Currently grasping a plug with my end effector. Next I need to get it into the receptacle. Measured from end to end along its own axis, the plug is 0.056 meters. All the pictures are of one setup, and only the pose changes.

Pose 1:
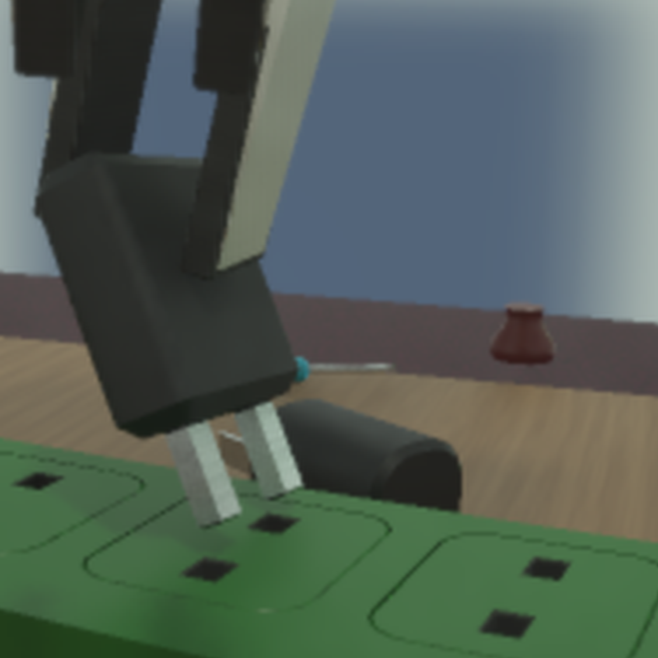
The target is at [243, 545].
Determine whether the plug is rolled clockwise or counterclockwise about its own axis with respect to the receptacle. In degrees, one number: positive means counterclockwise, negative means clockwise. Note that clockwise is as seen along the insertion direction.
0.0
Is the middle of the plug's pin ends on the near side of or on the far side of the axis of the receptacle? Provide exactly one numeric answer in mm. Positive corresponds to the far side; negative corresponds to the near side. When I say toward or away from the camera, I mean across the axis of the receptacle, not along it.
6
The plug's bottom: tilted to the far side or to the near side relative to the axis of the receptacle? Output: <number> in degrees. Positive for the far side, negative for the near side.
-17.0
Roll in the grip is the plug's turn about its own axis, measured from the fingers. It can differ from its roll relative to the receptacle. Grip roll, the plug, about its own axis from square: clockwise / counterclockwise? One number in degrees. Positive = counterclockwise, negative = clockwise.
-3.7
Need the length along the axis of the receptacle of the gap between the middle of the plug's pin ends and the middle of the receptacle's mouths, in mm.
4

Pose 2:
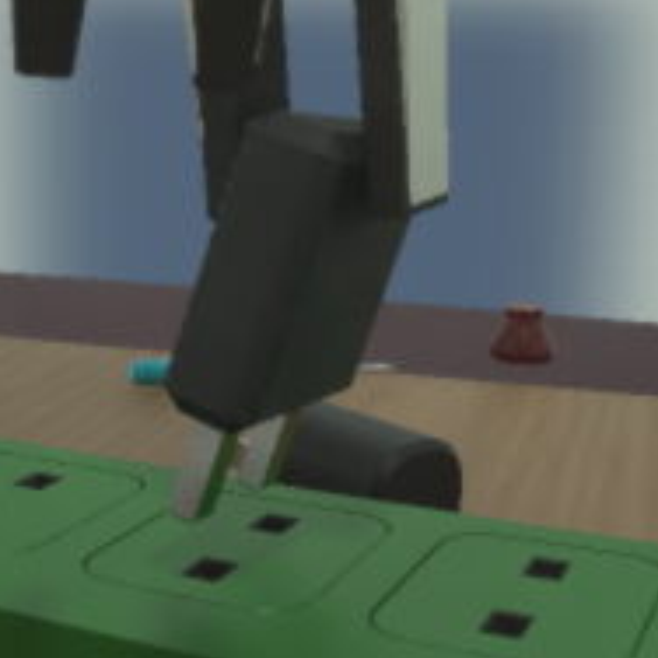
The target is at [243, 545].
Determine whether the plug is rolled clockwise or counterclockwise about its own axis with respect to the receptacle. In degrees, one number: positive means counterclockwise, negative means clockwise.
0.0
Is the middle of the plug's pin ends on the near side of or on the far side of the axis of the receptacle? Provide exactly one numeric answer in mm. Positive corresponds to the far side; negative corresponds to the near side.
-5
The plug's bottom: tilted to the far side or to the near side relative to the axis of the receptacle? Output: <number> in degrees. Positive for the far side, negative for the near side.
2.9
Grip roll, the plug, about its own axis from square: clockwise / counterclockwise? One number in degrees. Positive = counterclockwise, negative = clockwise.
1.2
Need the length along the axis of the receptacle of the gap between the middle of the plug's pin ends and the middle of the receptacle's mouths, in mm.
9

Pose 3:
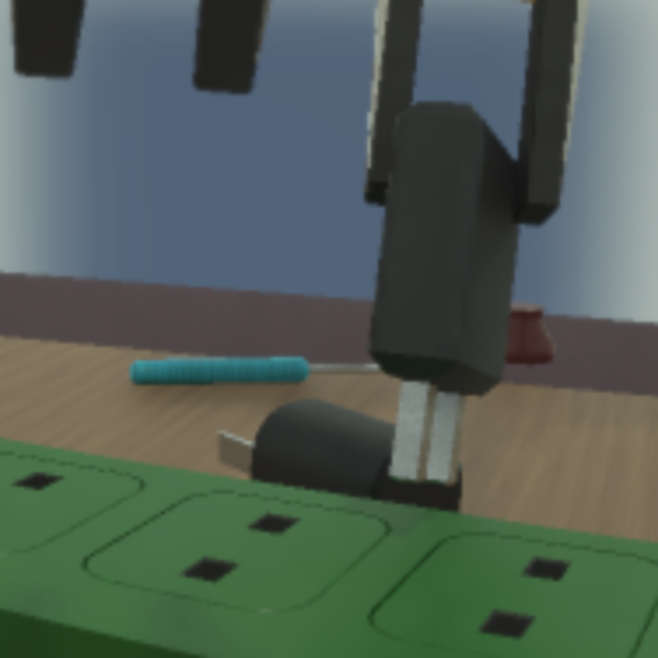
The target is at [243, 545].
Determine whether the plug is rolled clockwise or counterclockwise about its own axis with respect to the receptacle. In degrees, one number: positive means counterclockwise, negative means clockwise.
3.4
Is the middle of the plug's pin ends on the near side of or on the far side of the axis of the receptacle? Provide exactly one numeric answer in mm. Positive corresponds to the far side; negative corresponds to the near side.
15
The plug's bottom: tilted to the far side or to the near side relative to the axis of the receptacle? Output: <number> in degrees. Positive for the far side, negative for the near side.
-16.4
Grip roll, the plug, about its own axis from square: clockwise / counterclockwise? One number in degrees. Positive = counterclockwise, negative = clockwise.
-17.2
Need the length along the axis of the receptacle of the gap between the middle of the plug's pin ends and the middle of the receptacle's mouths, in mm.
6

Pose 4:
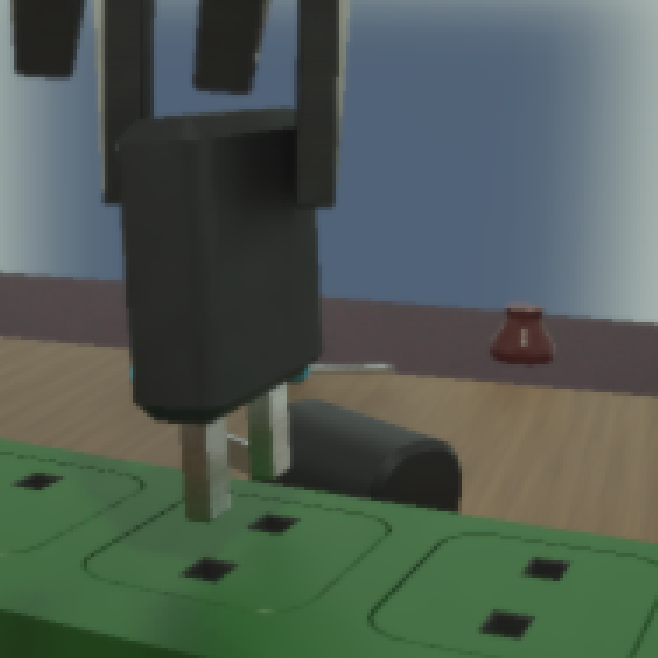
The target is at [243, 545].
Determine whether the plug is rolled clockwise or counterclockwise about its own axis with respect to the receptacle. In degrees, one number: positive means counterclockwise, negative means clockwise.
0.7
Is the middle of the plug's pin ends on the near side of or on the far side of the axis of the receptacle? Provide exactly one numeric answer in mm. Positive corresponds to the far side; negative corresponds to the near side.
2
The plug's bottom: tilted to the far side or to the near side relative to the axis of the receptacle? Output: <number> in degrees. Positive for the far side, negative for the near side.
-1.9
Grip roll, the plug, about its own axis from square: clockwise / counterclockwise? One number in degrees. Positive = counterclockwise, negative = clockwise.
-23.2
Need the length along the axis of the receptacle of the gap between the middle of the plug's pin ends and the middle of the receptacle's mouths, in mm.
7

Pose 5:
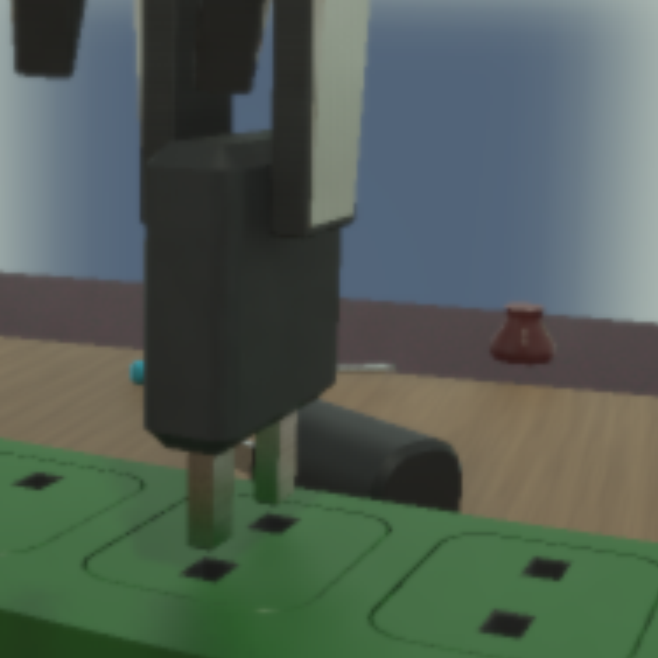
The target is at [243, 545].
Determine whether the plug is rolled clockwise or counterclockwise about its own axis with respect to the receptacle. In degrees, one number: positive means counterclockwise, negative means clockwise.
0.0
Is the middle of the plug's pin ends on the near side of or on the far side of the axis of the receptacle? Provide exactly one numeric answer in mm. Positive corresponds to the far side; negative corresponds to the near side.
0
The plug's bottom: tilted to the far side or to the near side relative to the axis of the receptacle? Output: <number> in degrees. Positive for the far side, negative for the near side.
0.0
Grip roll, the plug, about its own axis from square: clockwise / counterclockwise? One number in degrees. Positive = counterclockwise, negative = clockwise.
0.0
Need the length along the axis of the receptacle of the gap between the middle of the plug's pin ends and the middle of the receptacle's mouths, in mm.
4

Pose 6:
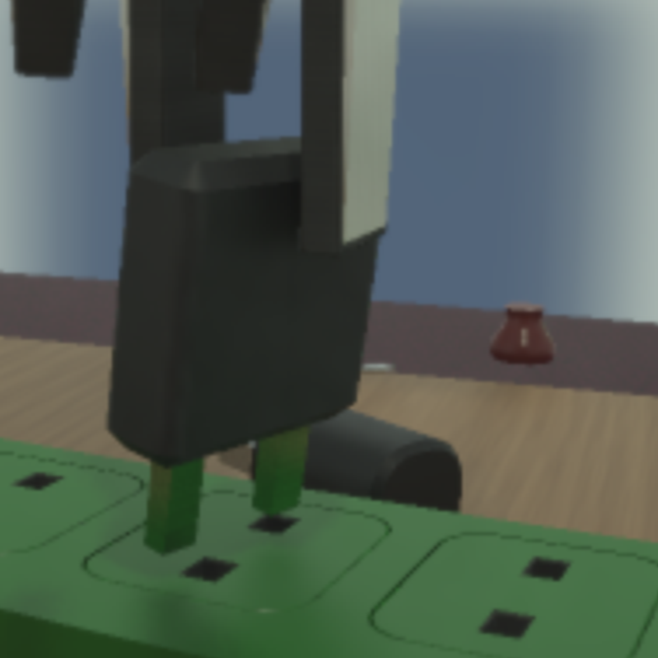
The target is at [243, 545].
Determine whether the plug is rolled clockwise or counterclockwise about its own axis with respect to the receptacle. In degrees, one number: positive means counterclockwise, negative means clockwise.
-17.8
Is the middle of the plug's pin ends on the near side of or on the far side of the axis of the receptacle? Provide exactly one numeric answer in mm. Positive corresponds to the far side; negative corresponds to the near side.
-3
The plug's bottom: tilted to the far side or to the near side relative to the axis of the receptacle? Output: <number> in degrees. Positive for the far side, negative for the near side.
6.3
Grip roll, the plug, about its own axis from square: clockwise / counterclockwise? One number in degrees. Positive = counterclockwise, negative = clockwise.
-18.1
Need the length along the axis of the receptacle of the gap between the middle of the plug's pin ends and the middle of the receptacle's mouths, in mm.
4
